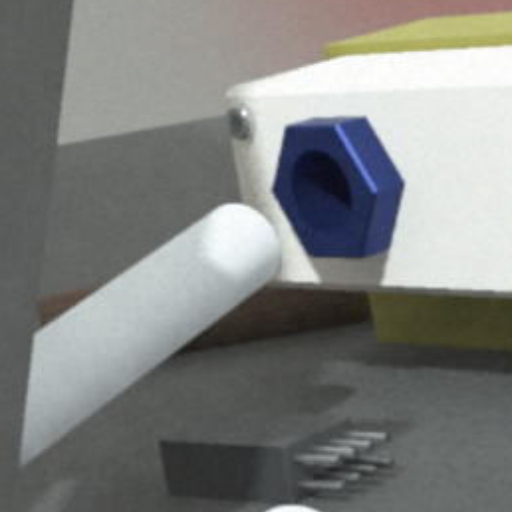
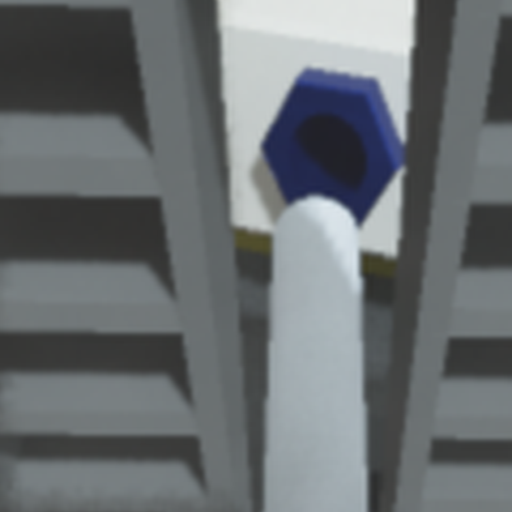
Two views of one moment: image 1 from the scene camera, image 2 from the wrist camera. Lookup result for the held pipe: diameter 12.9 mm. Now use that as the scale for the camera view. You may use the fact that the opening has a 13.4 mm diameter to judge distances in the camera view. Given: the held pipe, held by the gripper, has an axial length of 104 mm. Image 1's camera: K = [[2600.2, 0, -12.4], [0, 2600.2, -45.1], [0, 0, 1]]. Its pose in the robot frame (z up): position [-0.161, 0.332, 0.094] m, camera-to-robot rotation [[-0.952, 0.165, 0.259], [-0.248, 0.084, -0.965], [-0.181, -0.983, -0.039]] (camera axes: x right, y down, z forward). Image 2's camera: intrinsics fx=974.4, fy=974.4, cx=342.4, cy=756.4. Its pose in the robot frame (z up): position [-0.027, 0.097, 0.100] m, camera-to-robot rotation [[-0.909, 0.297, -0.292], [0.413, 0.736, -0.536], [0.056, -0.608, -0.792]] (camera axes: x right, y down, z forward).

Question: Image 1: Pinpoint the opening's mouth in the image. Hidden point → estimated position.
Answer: [321, 192]
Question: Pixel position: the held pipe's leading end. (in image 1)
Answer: [241, 245]
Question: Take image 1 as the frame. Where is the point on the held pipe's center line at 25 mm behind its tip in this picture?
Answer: [152, 309]
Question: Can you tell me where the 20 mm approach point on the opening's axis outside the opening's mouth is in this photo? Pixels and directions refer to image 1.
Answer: [223, 222]
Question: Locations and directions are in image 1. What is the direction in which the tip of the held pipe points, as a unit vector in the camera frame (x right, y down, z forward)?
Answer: [0.57, -0.27, 0.77]
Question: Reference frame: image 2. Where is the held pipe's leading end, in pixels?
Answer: [315, 240]
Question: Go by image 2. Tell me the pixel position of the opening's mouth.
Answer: [327, 159]
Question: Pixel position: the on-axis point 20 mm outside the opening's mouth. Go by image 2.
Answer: [291, 210]
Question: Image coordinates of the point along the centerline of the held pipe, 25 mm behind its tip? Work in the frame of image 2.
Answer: [315, 348]
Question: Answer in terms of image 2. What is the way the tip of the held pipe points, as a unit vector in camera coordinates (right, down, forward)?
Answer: [-0.01, -0.87, 0.50]
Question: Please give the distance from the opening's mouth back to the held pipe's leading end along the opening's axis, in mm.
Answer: 20.8
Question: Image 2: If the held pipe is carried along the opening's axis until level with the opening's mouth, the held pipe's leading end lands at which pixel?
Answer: [351, 185]
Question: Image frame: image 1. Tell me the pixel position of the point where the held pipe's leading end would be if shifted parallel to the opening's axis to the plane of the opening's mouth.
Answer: [344, 213]
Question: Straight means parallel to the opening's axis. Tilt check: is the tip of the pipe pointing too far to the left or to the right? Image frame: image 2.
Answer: left
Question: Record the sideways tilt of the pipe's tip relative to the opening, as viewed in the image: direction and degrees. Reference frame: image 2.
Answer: Left, 16°
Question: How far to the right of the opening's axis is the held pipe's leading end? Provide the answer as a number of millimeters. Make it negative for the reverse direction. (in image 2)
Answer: 4.1
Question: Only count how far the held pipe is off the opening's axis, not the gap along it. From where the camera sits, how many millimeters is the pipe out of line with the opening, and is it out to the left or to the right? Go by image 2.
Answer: 4.1 mm, to the right
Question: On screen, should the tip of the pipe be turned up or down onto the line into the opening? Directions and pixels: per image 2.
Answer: down
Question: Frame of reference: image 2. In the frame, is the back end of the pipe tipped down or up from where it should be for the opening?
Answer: down
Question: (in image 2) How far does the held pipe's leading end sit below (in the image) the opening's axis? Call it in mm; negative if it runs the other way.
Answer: 3.5
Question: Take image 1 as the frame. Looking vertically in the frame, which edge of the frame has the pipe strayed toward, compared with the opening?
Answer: The bottom edge
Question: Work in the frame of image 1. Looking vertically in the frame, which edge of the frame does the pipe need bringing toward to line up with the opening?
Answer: The top edge
